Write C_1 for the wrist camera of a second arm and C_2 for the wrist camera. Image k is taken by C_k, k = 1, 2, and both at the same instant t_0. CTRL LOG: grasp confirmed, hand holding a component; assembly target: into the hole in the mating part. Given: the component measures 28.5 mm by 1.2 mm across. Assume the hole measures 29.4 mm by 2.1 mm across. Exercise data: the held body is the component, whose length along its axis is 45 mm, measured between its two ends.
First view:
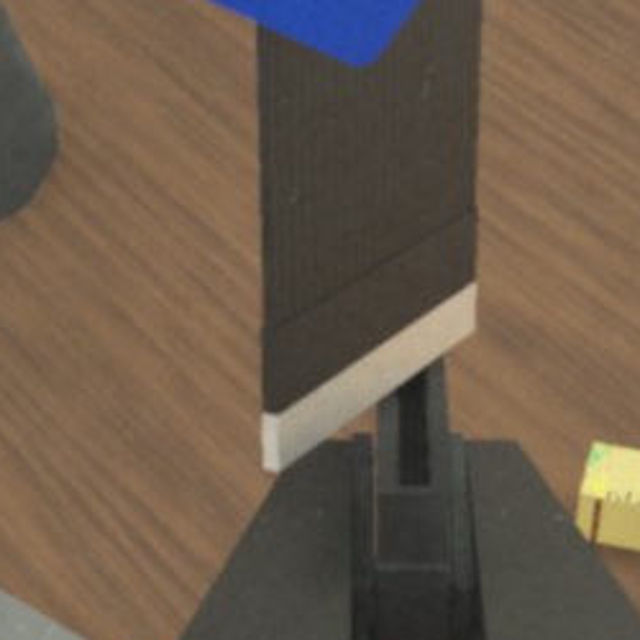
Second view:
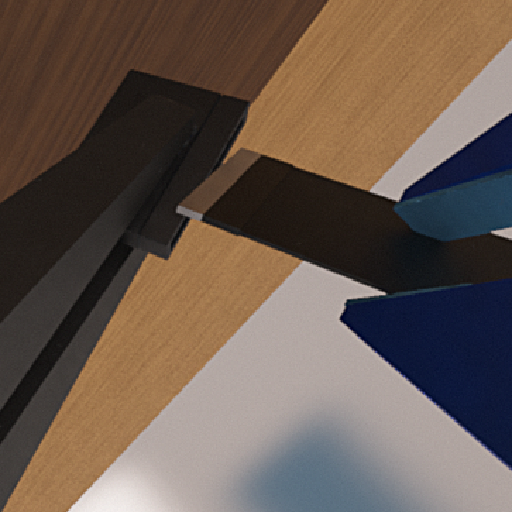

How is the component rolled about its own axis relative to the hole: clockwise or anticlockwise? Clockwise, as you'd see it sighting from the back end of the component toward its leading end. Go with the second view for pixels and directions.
Clockwise
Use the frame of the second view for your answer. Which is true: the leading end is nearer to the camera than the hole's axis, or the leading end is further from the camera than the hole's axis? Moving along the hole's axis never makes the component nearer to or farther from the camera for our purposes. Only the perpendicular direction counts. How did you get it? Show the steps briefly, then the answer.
The second view: leading end at [212, 176], hole at [209, 179]
The first view: leading end at [377, 393], hole at [411, 397]
Let g be the gap along the axis, d the offset away from the second view's camera, and s the offset downward in the second view
s ≈ -0.6 mm
In the second view it looks 0.2 mm out along the axis: 0.98 g + 0.21 d = 0.2
In the first view it looks -2.5 mm across the axis (right is positive): 0.79 d + 0.61 s = -2.5
Solving: g = 0.8 mm, d = -2.7 mm
Answer: Nearer
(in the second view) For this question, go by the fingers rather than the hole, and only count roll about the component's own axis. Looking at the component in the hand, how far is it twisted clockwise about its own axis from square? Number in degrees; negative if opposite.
29
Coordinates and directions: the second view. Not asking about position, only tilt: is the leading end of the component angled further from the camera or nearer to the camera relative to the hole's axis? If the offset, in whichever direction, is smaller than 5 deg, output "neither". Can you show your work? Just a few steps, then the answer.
Leading end at [212, 176]
30 mm back along its center line: [398, 243]
If it were straight, that would be at [400, 238]
The difference has a component of 0.4 px nearer to the camera
At about 0.75 px/mm, that's 0.4 / 0.75 = 0.5 mm
Its back end leans asin(0.5 / 30) = 1° that way, so its leading end points further from the camera
Answer: neither
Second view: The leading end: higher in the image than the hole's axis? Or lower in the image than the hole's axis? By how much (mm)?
Higher, 0.6 mm
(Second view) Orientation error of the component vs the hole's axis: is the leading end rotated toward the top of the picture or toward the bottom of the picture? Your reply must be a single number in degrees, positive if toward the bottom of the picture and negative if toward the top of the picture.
-1
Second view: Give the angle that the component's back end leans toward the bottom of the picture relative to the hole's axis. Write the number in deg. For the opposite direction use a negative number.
1
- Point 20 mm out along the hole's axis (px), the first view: [416, 123]
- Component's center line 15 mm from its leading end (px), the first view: [379, 190]
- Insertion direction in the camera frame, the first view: [0.00, 0.90, 0.44]
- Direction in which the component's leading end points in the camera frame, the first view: [0.00, 0.88, 0.47]
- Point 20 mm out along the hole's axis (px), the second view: [326, 218]
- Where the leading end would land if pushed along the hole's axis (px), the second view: [207, 175]
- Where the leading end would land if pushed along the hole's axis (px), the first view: [377, 403]
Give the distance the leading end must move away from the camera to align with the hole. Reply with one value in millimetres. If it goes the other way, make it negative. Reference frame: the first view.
1.1
